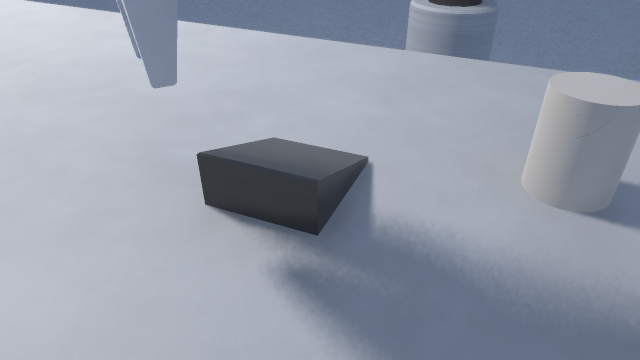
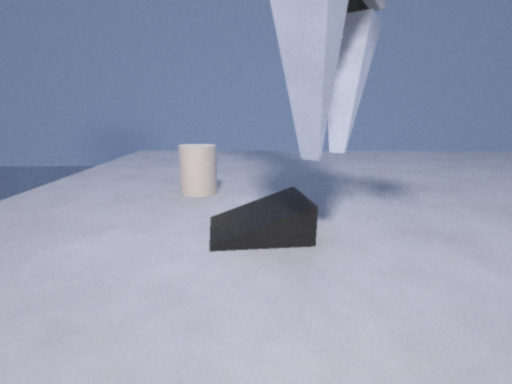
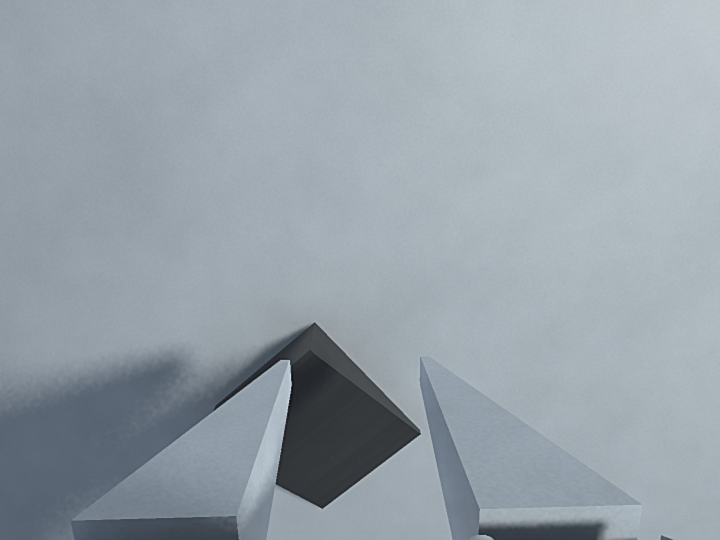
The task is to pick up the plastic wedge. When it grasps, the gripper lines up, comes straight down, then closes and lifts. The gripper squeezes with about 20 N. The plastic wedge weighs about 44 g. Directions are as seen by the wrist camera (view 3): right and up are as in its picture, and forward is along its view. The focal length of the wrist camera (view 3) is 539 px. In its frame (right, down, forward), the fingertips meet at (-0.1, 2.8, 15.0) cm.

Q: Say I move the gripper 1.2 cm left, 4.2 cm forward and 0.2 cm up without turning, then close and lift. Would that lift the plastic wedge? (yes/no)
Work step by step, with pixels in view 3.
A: Open fingertips: (273, 344) and (374, 341)
Their height above the table: 1.6 cm
Way in: clear.
The fingers overlap it by 0.9 cm from their tips.
They meet a corner or a slope.
That's too steep for friction to hold.
Answer: no

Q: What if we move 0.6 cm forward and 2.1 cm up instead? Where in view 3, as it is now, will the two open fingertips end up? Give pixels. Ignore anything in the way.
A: (293, 296) and (417, 293)

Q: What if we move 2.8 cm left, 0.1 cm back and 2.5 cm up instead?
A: (188, 282) and (318, 279)

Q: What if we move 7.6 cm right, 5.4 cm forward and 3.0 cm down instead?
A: (509, 424) and (603, 421)
